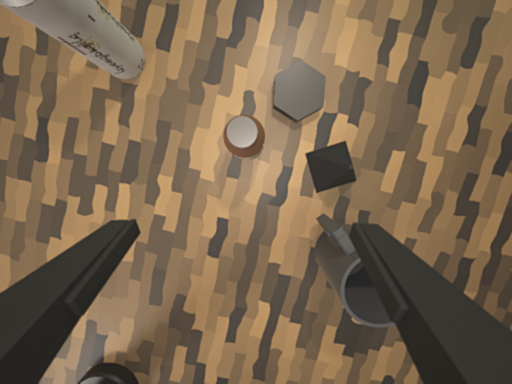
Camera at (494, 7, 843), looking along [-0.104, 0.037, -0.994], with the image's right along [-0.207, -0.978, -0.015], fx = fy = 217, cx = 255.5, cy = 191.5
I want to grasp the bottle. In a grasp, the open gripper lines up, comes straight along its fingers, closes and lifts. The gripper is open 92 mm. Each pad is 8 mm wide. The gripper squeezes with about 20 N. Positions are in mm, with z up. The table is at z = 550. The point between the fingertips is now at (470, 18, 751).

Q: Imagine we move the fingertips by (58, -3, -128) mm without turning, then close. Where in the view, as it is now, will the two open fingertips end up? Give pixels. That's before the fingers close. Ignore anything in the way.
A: (197, 134) and (290, 135)

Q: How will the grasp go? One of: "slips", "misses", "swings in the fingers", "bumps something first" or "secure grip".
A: secure grip
